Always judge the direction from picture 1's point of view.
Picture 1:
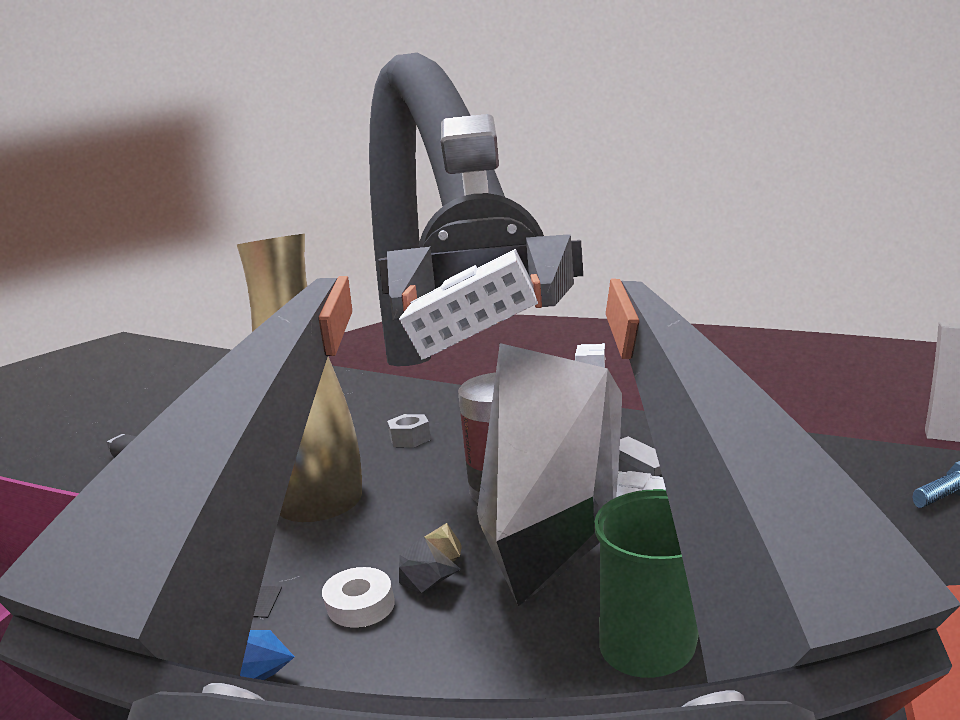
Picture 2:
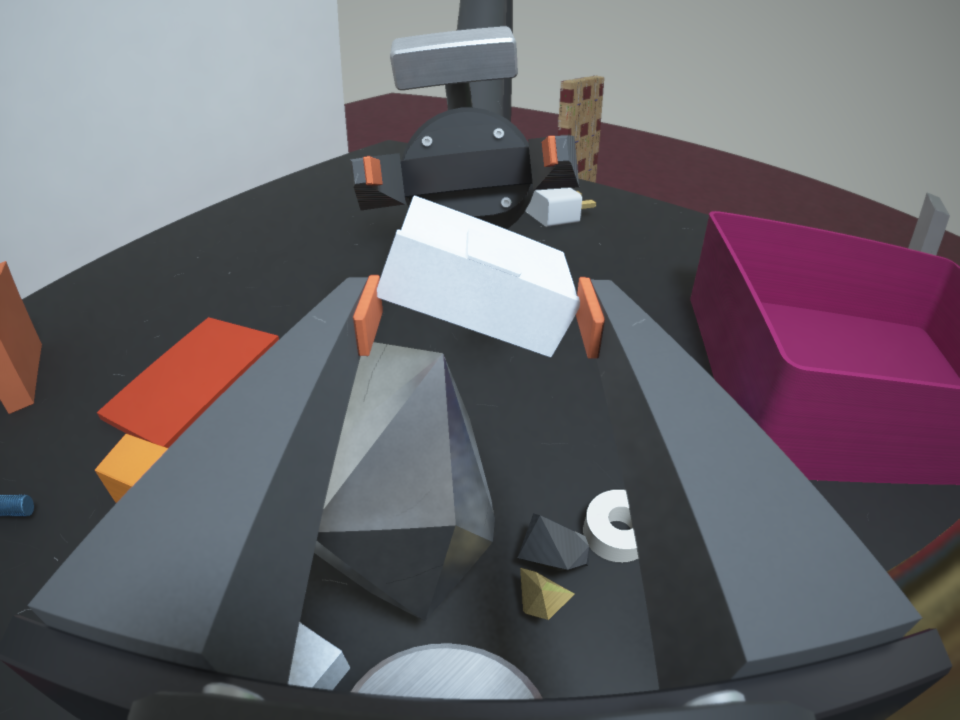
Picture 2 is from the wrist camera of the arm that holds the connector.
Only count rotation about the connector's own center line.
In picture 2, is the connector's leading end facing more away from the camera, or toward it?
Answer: Away
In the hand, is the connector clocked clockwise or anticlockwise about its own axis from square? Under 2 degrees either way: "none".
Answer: Anticlockwise
